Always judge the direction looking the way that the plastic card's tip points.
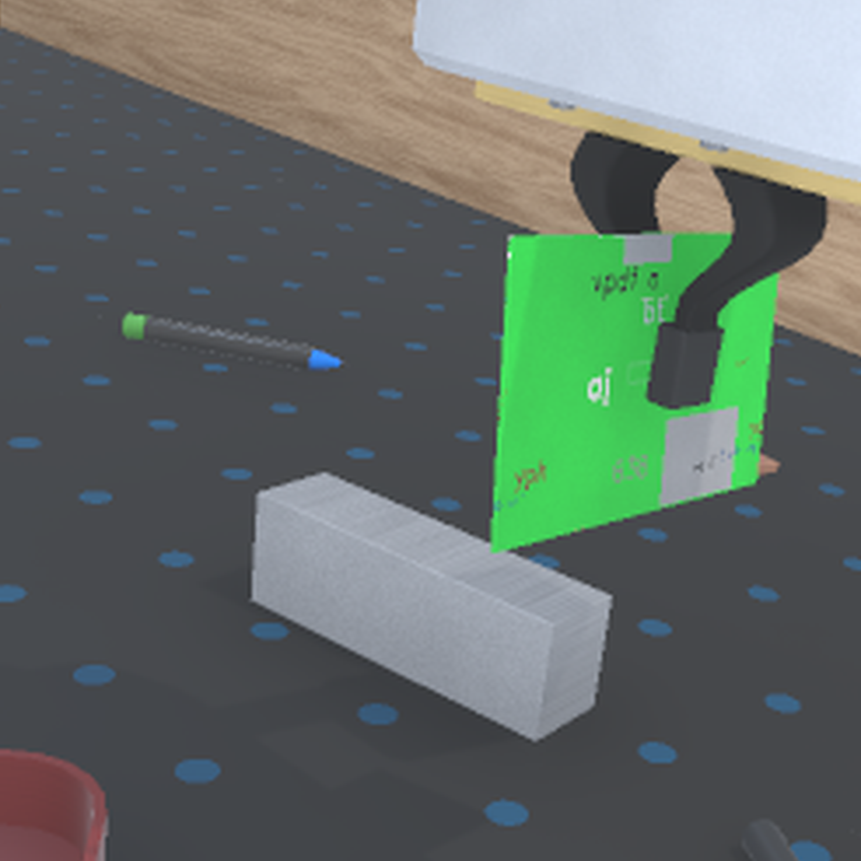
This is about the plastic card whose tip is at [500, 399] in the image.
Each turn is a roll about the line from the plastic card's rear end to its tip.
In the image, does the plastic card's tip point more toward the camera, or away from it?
toward
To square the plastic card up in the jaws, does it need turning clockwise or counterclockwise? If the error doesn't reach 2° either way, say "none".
counterclockwise
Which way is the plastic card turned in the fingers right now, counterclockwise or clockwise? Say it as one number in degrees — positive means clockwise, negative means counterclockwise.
8
